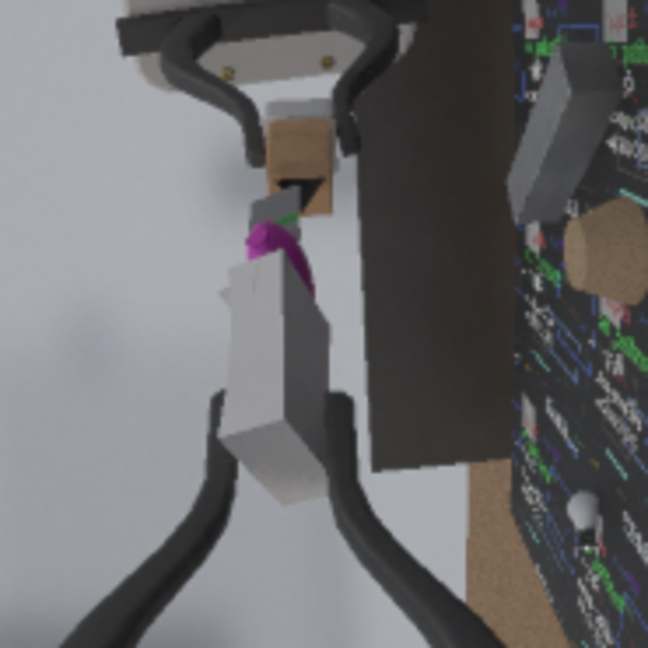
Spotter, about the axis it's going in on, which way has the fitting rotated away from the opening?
Counterclockwise
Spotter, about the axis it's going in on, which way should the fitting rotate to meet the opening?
Clockwise
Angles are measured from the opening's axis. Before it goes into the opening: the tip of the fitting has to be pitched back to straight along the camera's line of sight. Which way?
Toward the lens
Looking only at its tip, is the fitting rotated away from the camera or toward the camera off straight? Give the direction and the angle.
Away from the camera, 3°
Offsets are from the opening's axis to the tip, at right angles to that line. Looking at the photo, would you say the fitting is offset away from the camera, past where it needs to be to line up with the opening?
No
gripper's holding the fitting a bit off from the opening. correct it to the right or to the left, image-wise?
to the right
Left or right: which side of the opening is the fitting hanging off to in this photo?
left
